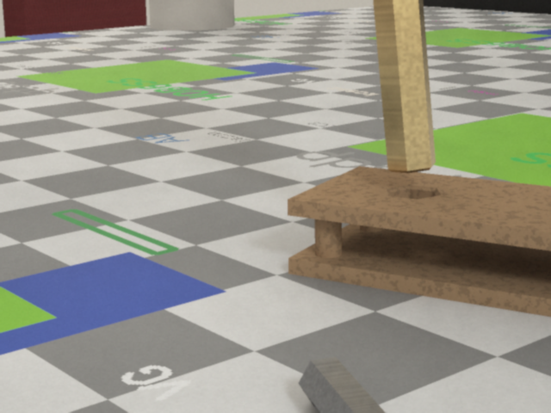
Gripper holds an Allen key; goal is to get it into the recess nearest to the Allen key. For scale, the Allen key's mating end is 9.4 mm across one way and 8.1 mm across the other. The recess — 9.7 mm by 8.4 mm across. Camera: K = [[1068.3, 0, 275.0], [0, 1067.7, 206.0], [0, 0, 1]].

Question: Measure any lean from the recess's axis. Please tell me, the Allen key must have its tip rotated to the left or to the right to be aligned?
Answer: To the left.
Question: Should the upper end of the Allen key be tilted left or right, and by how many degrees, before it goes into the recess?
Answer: Right, 6 degrees
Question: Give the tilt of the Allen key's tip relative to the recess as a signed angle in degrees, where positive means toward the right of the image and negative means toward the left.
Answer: +6°
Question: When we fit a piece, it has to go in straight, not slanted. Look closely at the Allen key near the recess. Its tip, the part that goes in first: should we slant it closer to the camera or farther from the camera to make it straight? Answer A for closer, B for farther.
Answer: B
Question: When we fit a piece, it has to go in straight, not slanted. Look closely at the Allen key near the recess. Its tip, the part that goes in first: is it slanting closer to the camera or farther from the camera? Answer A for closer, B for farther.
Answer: A
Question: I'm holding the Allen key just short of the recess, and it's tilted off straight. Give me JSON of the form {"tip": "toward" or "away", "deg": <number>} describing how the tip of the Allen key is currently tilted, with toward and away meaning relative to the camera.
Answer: {"tip": "toward", "deg": 2}
